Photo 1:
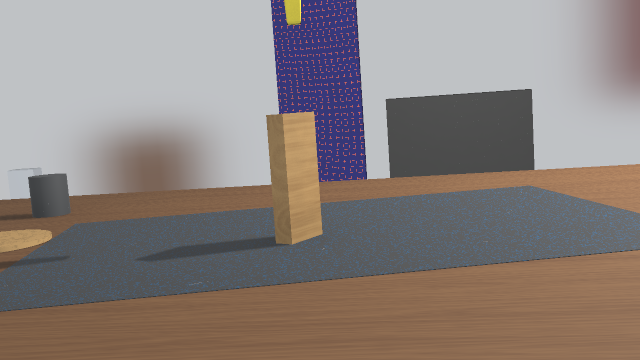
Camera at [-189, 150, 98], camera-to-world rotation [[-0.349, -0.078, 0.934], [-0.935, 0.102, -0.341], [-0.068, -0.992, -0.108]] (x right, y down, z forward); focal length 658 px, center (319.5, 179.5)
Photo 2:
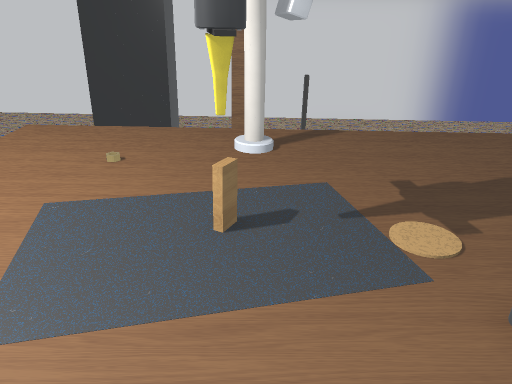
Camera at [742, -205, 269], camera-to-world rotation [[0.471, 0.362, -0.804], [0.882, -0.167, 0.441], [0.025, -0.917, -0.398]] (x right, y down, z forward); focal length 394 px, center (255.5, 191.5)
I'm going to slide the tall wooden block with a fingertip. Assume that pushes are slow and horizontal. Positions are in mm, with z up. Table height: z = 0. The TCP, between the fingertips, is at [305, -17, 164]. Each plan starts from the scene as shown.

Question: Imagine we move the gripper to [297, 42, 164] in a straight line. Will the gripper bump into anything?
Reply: No.

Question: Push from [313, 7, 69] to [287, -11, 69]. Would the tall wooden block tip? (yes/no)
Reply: yes

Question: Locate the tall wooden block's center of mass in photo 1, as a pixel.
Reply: [295, 176]

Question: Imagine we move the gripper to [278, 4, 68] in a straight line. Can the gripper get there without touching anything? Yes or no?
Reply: No
